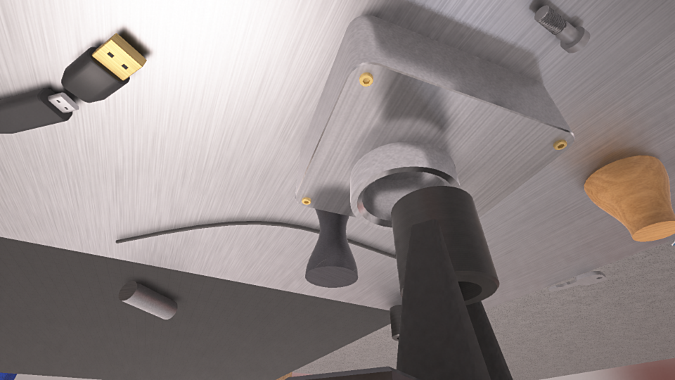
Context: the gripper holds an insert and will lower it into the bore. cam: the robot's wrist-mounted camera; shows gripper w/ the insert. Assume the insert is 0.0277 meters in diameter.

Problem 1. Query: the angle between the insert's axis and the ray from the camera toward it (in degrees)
58 deg

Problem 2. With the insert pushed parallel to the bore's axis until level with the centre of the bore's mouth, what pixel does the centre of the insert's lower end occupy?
(427, 189)

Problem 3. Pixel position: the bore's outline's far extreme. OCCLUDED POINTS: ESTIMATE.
(409, 224)

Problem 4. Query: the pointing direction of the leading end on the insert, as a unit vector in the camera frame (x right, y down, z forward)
[-0.01, -0.79, 0.61]

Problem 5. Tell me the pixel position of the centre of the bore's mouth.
(404, 202)

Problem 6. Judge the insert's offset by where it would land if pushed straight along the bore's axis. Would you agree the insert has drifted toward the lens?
Yes

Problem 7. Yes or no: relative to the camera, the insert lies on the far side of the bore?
No

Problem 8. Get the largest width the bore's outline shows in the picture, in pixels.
87 px

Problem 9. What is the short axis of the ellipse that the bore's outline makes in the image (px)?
49 px

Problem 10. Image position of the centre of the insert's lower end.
(431, 210)

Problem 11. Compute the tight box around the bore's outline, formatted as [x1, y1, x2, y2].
[362, 175, 449, 225]

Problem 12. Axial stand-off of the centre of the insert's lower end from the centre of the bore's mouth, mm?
9 mm
